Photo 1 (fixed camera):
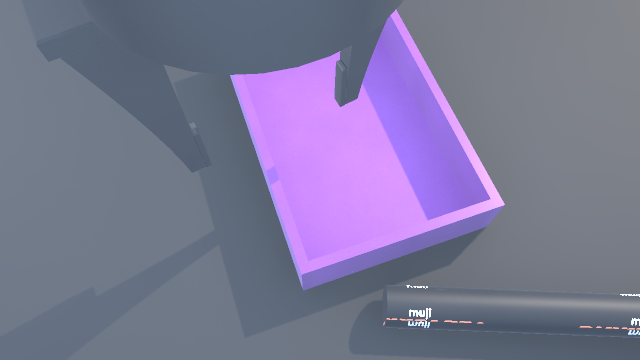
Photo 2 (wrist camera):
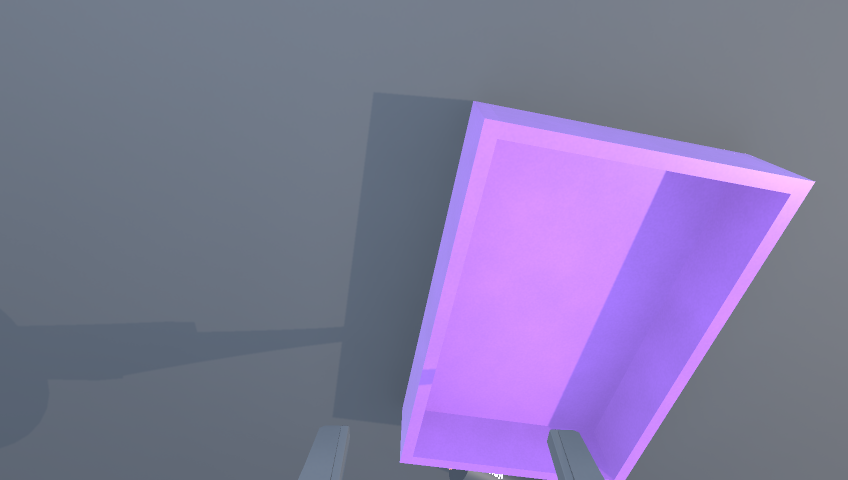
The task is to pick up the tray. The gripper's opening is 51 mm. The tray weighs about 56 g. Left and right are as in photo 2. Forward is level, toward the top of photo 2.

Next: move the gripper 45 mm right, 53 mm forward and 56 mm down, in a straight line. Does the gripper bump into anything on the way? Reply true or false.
true

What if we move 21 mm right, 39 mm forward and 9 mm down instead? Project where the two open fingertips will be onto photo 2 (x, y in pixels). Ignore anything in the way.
[434, 282] and [651, 287]

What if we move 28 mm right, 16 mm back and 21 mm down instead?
[450, 406] and [609, 409]

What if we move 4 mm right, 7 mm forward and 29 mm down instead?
[374, 334] and [538, 338]
